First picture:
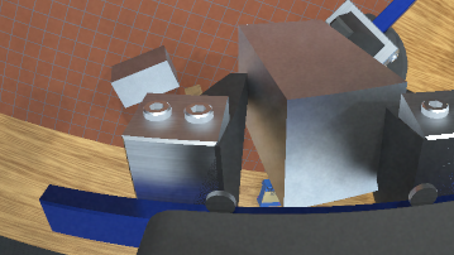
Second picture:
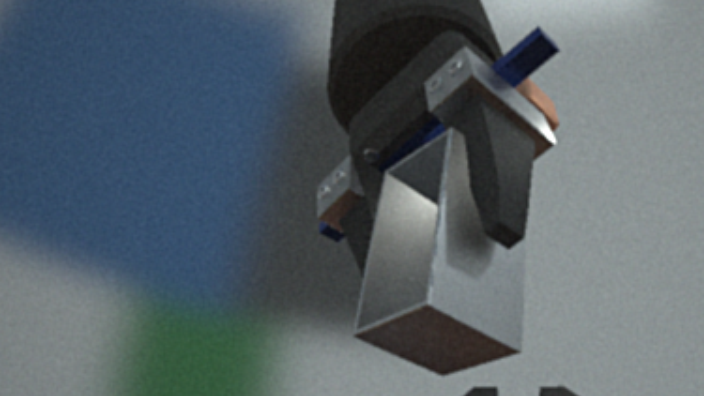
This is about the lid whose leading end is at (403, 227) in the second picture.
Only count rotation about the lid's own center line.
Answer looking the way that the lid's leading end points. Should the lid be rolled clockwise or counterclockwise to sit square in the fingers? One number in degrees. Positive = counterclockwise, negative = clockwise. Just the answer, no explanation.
-16
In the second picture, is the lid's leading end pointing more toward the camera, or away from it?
toward
